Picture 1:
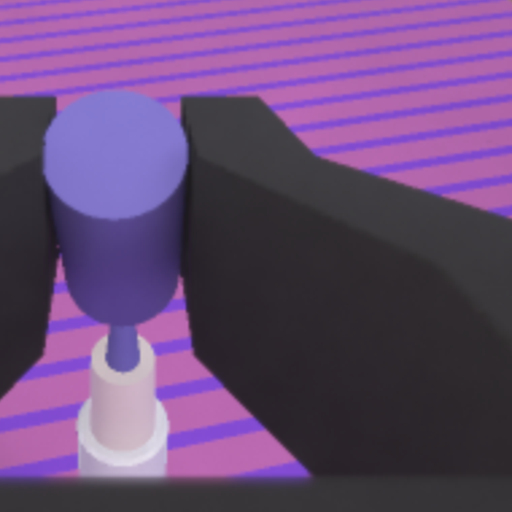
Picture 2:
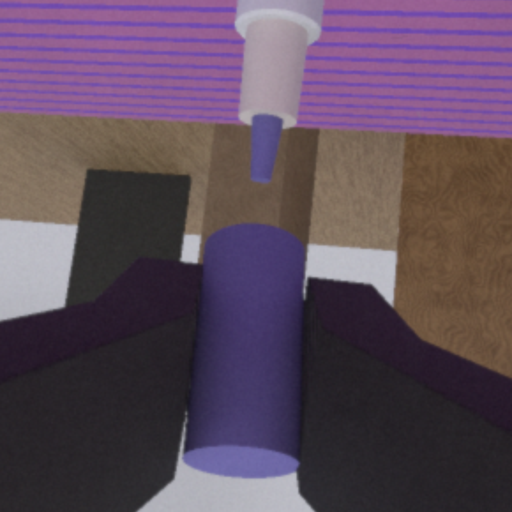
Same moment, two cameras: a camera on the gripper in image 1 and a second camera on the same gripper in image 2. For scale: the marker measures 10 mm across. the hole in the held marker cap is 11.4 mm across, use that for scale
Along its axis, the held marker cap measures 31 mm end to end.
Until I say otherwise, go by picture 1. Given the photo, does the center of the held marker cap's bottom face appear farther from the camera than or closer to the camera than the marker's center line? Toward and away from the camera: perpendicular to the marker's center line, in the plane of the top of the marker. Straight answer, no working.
Closer
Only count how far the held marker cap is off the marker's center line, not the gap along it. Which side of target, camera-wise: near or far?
Near.
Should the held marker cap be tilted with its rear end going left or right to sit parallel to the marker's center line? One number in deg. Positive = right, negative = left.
+2
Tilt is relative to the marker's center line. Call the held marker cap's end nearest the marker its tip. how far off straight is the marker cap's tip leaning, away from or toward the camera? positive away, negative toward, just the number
+21°
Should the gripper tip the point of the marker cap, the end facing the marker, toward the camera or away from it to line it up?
Toward the camera
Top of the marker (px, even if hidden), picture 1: (123, 310)
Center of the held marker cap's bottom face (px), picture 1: (122, 270)
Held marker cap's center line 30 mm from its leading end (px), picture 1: (114, 153)
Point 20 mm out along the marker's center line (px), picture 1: (123, 200)
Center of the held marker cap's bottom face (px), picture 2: (254, 249)
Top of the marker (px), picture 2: (260, 179)
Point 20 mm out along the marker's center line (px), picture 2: (245, 311)
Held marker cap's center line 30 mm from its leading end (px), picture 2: (241, 458)
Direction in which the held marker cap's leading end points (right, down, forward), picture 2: [0.06, -0.84, 0.54]
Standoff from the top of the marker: 11 mm
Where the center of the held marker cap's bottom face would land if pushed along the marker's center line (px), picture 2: (262, 174)
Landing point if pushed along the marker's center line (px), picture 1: (122, 329)
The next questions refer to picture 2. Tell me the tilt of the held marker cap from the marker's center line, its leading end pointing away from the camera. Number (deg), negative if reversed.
+21
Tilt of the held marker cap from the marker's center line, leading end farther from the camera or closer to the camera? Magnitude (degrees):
Farther, 21°
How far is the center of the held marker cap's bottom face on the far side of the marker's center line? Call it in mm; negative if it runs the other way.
-3
